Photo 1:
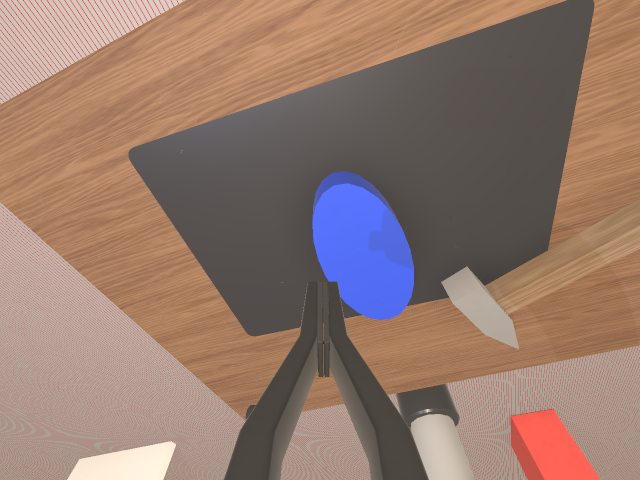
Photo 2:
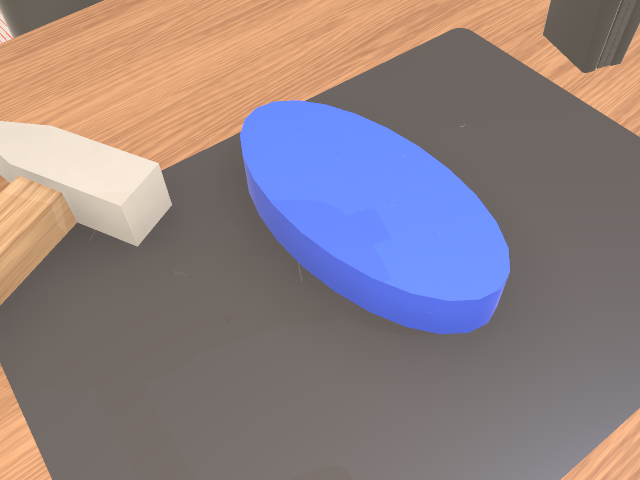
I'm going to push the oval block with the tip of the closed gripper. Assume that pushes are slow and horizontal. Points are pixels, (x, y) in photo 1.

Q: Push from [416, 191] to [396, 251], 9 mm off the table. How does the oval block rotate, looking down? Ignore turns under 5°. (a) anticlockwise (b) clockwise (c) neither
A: b
